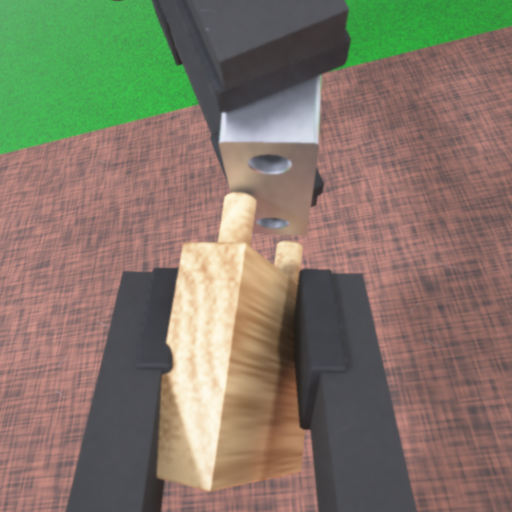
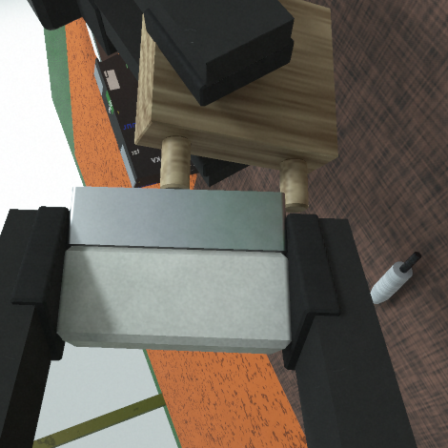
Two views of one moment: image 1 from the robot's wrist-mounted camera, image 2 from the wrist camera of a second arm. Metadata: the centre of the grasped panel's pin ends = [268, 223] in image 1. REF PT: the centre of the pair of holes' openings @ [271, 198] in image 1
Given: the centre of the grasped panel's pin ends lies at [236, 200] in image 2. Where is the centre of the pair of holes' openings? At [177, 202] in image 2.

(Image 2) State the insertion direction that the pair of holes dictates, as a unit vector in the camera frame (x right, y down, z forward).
[-0.04, 0.94, -0.33]
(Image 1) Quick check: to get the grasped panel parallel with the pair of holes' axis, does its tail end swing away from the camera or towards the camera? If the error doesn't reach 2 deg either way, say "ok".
ok
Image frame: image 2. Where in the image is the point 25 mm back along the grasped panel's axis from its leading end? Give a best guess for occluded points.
[237, 107]
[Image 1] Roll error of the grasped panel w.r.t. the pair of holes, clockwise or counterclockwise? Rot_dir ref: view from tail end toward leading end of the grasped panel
counterclockwise
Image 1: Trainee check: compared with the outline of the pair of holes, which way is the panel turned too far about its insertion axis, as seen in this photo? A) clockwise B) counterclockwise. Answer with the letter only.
B
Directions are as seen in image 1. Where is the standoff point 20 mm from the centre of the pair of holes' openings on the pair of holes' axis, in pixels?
[265, 289]
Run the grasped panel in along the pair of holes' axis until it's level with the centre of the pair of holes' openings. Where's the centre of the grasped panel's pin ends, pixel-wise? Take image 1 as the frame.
[268, 221]
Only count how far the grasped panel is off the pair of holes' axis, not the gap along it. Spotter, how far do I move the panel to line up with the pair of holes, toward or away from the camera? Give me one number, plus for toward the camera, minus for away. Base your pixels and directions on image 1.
+14 mm
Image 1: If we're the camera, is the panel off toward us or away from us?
away from us
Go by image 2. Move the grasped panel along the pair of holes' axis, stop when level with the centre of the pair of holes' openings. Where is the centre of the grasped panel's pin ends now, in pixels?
[236, 202]
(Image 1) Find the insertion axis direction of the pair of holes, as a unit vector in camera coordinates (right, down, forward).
[0.09, -0.97, 0.24]
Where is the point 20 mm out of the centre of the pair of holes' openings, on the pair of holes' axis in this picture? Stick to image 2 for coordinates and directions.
[179, 130]
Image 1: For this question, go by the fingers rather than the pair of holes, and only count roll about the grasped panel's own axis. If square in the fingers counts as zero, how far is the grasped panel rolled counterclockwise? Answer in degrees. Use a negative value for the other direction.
25
